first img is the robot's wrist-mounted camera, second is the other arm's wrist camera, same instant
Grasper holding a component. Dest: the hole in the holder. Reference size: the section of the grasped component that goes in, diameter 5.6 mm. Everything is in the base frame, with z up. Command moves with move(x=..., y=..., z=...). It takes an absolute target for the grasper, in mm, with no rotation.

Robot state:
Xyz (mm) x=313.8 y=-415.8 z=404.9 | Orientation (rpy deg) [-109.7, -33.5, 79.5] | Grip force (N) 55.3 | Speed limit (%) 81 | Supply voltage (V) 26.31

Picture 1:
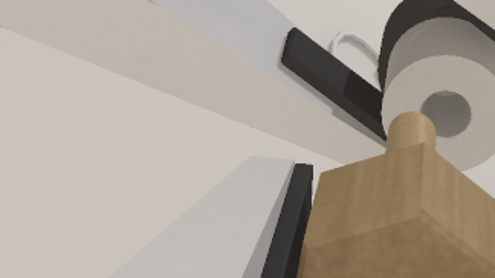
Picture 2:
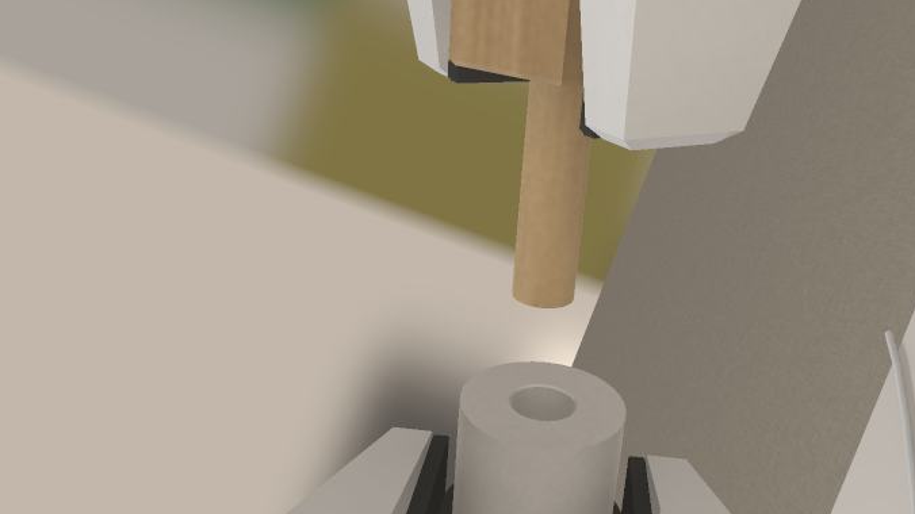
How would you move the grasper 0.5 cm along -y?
move(x=313.8, y=-420.8, z=404.9)
